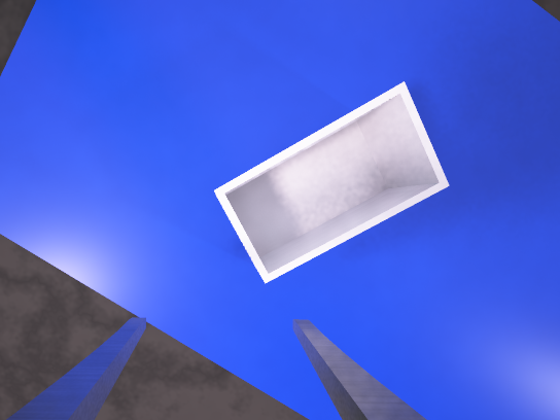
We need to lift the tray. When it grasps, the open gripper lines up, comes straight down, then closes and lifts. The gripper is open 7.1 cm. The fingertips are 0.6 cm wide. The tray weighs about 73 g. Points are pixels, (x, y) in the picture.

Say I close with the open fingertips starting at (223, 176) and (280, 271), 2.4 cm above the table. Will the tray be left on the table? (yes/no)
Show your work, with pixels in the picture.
Way in: clear.
The fingers overlap it by 2.8 cm from their tips.
Width at the pads: 5.8 cm
Once gripped, the pads press on it head-on.
Weight: about 73 g
Center of mass: (313, 191), 4.4 cm horizontally from the middle of where it's gripped
The pads can hold that.
Answer: no
